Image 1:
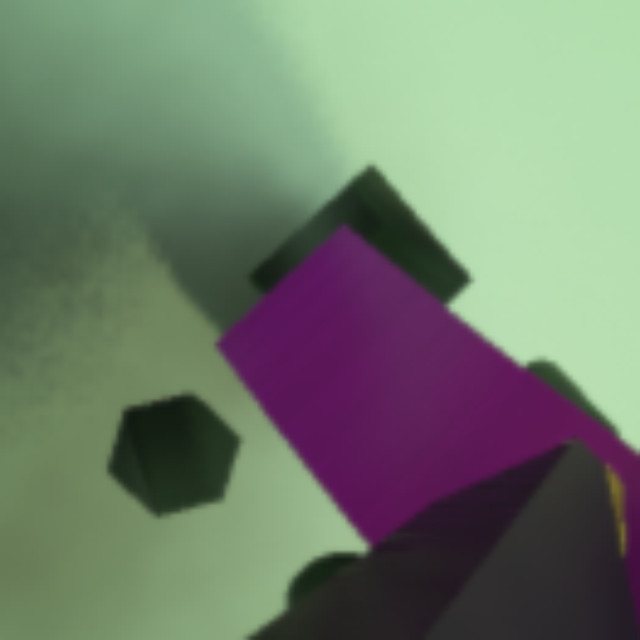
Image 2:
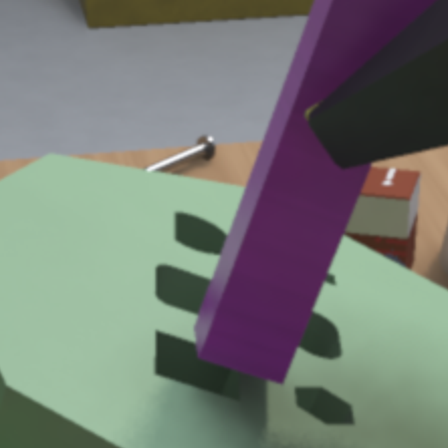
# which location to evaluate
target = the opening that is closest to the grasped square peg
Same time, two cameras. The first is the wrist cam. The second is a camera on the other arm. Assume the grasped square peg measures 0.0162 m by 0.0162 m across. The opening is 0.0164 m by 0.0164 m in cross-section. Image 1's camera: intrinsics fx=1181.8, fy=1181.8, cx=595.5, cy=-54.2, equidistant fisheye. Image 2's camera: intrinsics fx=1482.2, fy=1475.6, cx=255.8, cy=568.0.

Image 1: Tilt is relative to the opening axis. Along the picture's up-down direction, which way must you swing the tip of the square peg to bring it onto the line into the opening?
Downward
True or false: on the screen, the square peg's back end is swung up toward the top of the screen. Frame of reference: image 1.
False
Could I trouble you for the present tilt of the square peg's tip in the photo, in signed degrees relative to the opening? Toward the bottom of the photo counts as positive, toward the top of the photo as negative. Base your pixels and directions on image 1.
-7.5°
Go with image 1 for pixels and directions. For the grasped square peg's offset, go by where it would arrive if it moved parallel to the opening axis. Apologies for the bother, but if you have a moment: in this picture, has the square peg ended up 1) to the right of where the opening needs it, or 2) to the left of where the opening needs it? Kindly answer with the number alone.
2
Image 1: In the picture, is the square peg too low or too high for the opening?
It's too low in the picture.
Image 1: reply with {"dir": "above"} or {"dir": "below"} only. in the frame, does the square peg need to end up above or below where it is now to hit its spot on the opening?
{"dir": "above"}
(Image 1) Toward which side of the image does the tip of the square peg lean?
Left
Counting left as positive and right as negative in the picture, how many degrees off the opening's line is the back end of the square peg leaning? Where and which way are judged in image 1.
-6.3°
